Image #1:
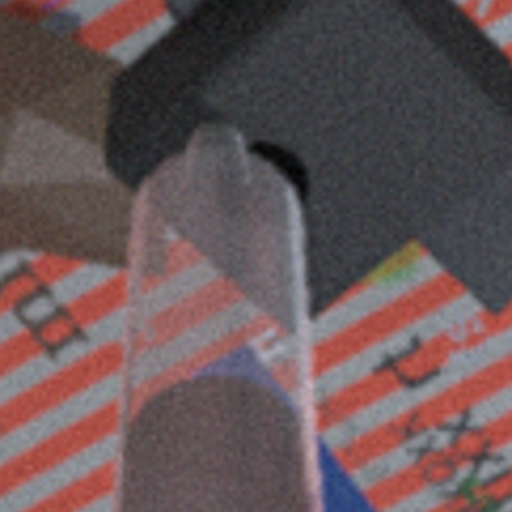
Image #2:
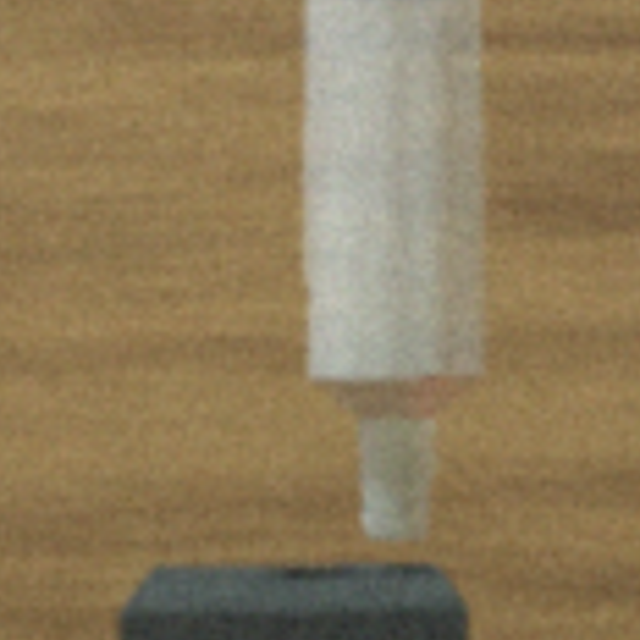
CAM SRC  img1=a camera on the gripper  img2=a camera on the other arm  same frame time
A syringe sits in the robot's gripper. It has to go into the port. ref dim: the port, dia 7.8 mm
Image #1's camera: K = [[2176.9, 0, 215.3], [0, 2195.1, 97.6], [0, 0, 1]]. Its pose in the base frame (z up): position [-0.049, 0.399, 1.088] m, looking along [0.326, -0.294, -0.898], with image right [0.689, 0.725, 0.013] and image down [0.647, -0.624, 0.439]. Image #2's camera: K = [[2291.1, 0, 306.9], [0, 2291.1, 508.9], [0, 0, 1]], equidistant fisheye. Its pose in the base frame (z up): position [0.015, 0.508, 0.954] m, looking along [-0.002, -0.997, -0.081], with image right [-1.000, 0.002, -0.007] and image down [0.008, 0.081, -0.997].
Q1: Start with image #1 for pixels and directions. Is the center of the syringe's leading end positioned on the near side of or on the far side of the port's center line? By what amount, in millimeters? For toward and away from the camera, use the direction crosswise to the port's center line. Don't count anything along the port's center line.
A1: 4.7 mm to the near side

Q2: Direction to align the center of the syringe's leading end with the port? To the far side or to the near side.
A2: far side

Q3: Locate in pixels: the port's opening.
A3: (261, 184)

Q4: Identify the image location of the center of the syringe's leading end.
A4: (216, 148)

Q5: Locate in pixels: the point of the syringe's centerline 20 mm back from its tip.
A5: (216, 285)

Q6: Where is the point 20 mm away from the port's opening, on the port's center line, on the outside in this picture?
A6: (266, 322)

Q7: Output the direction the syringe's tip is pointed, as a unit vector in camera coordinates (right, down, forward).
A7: [0.00, -0.45, 0.89]

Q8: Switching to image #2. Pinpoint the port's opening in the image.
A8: (314, 573)

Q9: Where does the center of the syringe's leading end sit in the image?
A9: (397, 537)

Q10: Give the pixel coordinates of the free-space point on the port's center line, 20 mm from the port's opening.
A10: (312, 290)

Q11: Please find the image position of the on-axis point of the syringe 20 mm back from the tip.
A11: (395, 252)

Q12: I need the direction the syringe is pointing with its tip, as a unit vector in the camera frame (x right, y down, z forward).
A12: [0.01, 1.00, 0.06]

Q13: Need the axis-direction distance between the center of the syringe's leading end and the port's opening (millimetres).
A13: 2.6

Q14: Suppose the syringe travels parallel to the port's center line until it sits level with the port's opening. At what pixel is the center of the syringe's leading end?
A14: (397, 573)

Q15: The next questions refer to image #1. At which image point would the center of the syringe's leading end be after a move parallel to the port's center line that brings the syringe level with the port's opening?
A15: (216, 132)

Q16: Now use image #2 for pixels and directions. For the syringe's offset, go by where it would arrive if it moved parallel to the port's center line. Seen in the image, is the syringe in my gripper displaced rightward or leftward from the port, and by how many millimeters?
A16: Rightward, 5.8 mm

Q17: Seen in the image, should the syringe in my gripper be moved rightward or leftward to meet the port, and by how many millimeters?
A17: Leftward, 5.8 mm
